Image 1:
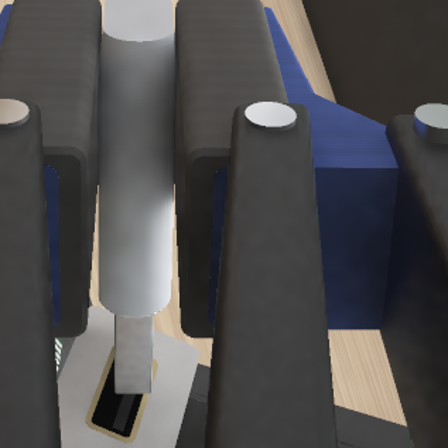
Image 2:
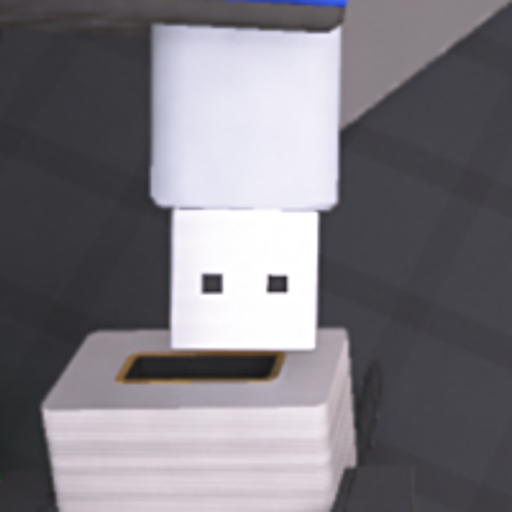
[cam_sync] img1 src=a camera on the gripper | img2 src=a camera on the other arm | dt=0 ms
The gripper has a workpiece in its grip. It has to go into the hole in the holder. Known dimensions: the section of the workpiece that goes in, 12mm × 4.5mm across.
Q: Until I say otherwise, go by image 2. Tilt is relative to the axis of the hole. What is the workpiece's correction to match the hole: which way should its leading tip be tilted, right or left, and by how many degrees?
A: Right, 7 degrees
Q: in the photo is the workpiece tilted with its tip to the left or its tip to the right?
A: left
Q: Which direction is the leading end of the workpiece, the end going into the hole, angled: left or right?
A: left
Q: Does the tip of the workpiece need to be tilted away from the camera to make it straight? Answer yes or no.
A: yes
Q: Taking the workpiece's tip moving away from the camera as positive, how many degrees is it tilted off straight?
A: -16°
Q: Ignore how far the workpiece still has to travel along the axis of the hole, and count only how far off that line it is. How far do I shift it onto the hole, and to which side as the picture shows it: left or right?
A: 4 mm to the left
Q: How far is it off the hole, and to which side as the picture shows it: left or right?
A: 4 mm to the right
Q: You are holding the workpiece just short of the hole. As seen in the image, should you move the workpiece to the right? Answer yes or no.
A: No
